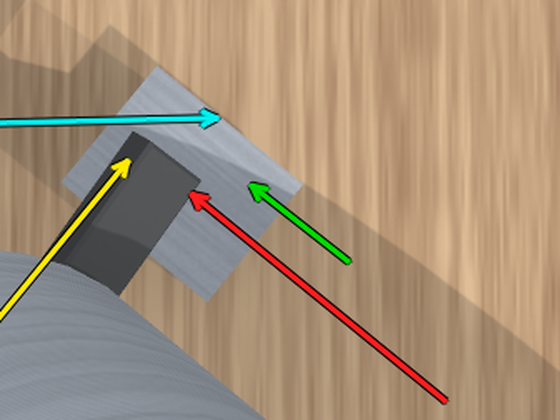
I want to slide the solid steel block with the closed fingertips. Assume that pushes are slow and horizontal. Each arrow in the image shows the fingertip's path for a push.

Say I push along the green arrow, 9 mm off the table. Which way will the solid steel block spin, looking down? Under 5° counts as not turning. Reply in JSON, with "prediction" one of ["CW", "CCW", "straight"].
{"prediction": "CCW"}
